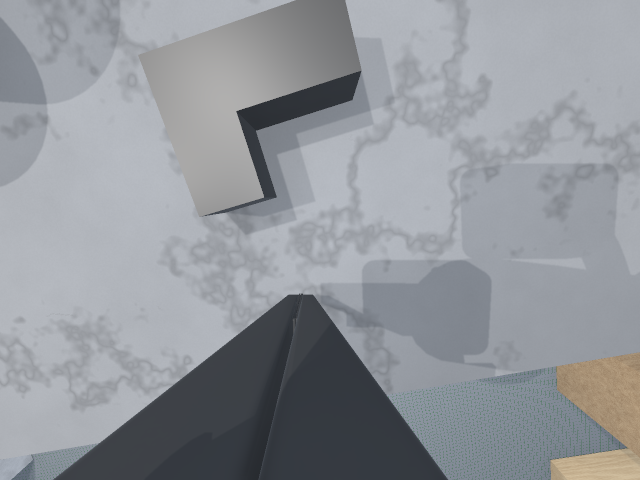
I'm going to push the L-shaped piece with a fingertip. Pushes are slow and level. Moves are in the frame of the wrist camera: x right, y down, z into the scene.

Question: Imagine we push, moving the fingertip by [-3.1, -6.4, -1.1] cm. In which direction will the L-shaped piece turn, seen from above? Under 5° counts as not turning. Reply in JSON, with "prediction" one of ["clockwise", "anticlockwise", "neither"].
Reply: {"prediction": "clockwise"}

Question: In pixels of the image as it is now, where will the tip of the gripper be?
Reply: [220, 152]

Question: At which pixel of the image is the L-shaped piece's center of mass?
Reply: [250, 108]
